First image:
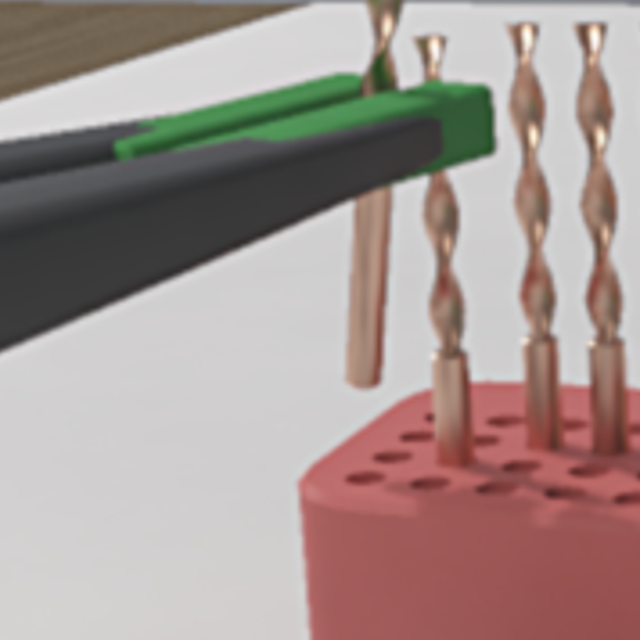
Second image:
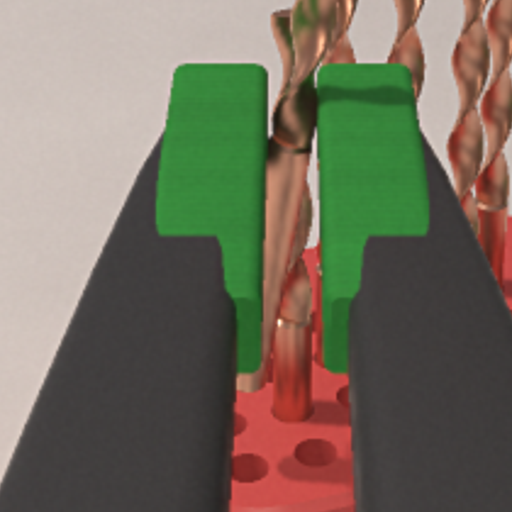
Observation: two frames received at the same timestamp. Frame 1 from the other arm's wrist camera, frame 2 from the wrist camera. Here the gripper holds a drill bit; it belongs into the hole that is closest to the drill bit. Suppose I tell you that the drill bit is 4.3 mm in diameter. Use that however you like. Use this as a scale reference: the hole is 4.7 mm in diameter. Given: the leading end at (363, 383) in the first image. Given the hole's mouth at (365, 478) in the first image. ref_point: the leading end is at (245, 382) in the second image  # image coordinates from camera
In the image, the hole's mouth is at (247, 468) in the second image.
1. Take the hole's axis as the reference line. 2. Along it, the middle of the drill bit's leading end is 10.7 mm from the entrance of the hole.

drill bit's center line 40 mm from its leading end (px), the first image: (382, 33)
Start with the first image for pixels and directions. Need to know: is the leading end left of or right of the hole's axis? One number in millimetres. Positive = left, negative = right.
-0.5
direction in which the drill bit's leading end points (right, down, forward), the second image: [-0.16, 0.87, 0.47]
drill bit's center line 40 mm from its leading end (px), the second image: (311, 32)
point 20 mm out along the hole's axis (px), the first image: (353, 303)
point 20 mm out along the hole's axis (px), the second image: (244, 311)
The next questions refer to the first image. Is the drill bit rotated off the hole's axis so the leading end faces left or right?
left
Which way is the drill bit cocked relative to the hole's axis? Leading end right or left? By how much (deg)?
left, 7°
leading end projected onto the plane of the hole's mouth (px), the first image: (369, 476)
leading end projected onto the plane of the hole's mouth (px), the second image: (246, 463)
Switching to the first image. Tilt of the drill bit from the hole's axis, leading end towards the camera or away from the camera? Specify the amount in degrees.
away, 7°
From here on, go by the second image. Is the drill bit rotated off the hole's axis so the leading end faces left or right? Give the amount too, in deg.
left, 9°
